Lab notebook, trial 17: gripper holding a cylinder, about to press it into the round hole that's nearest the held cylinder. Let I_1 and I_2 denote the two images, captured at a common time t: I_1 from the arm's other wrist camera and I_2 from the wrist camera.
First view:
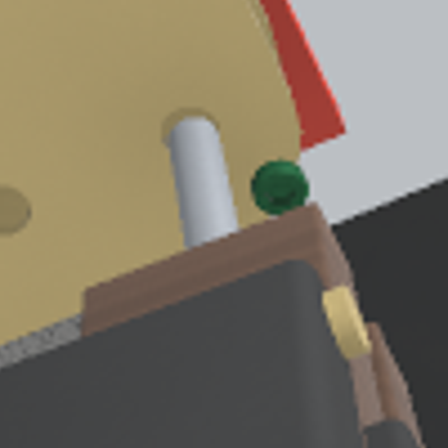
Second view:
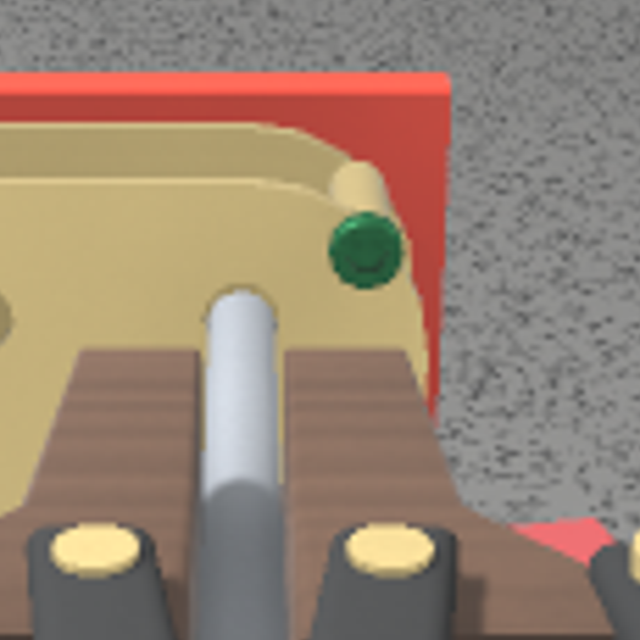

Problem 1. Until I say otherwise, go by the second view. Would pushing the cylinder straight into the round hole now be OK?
Yes. It's lined up and straight, so push it straight in.
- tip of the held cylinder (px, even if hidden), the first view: (193, 138)
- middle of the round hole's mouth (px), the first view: (189, 132)
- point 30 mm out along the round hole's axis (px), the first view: (220, 296)
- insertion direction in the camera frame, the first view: [-0.04, -0.35, 0.94]
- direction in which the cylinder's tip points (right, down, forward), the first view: [-0.04, -0.35, 0.93]
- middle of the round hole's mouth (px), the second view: (241, 318)
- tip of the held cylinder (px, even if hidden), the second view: (241, 321)
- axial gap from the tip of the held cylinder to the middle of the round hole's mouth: 1.5 mm
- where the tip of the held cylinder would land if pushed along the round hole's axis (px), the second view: (241, 315)
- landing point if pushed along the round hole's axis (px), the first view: (191, 131)
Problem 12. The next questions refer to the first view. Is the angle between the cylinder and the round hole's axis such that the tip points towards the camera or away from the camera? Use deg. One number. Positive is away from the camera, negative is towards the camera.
-0.1
